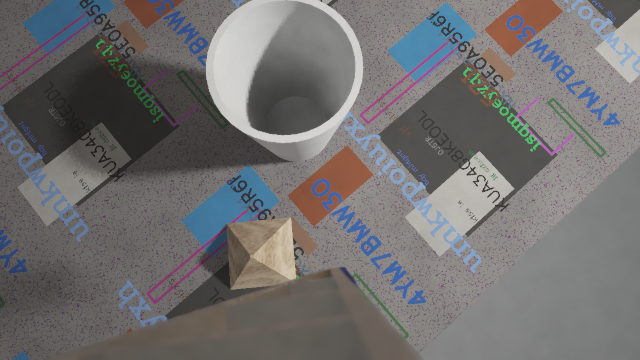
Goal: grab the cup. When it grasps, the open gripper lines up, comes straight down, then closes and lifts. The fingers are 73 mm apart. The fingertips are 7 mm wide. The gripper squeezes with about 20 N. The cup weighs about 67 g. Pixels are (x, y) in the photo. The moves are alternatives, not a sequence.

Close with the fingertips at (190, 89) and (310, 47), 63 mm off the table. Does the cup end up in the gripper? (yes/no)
no

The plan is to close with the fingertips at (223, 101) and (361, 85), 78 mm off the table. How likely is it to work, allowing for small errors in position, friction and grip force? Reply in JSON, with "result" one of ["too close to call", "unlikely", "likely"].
{"result": "too close to call"}

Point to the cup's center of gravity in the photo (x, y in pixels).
(292, 104)
